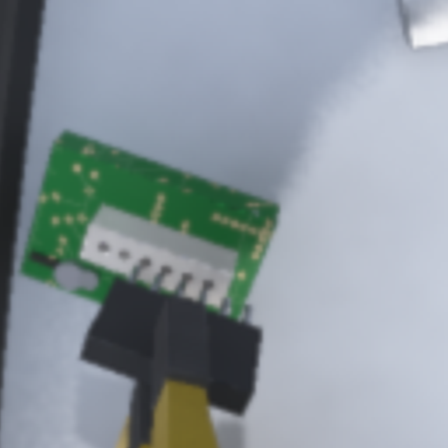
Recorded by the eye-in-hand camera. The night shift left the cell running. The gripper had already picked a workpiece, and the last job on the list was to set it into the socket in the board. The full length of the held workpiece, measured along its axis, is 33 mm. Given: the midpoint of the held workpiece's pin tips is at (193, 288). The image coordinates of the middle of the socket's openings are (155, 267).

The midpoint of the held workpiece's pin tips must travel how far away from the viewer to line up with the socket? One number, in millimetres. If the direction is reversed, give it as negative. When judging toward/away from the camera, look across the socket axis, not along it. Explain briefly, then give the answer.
Leading end at (193, 288), socket at (155, 267)
Gap along the axis ≈ 11.3 mm
Pushed straight in, it lands at (200, 265)
Its miss has a component of 16.4 px toward the viewer
Scale that way ≈ 3.83 px/mm
Offset = 16.4 / 3.83 = 4.3 mm
Answer: +4.3

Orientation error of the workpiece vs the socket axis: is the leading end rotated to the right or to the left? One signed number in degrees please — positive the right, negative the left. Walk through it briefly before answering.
Leading end at (193, 288)
10 mm back along its center line: (185, 312)
If it were straight, that would be at (186, 312)
The difference has a component of 0.3 px to the left
At about 4.93 px/mm, that's 0.3 / 4.93 = 0.1 mm
Its tail end leans asin(0.1 / 10) = 1° that way, so its leading end points to the right
Answer: +1

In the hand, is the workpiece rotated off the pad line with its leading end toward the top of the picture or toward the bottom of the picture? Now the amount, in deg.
Hard to tell from this view: somewhere between 33° up and 16° down. I'd look again from closer, or from another side.
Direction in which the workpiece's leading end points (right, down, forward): [0.20, -0.29, 0.93]
